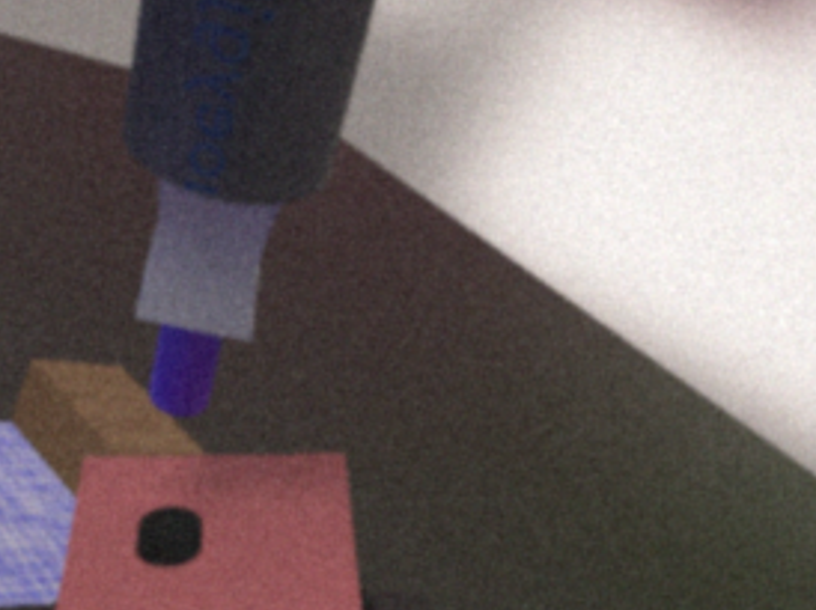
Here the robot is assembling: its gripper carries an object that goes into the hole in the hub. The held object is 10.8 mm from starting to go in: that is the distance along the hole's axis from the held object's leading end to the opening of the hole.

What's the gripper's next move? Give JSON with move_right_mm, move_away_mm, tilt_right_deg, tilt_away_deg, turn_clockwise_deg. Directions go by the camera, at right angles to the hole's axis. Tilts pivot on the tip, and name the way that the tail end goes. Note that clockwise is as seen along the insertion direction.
{"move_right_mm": -1.5, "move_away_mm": -3.6, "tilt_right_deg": -12, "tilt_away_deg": 8, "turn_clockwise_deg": -3}
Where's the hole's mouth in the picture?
(169, 535)
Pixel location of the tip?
(180, 387)
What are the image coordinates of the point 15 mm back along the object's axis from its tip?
(217, 202)
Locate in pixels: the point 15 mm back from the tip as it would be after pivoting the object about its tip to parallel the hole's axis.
(169, 186)
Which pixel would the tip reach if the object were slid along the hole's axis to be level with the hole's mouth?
(186, 508)
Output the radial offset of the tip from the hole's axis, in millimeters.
3.9
